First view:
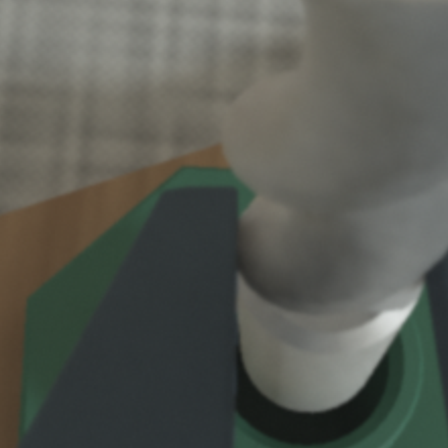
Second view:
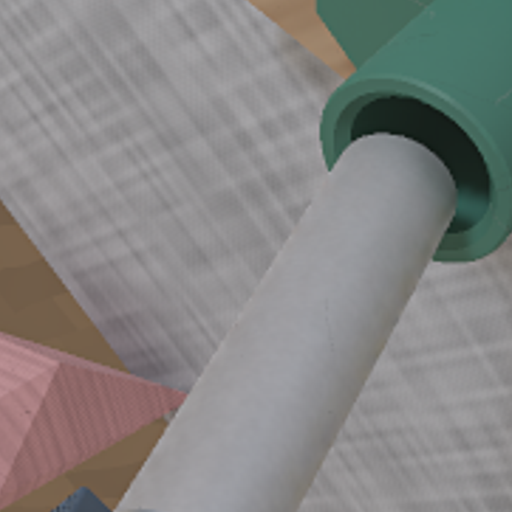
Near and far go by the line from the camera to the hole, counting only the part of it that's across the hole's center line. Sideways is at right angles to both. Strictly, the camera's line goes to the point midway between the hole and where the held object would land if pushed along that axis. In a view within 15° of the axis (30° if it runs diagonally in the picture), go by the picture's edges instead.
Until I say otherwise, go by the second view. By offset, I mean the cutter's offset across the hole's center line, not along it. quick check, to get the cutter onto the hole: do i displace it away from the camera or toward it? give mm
toward the camera, 1 mm

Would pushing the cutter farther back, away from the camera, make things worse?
Yes

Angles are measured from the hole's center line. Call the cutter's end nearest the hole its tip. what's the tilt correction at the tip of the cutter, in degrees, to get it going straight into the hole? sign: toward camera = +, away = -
+8°

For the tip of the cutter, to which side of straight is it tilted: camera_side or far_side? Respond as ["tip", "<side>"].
["tip", "far_side"]

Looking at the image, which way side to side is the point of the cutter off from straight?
Left
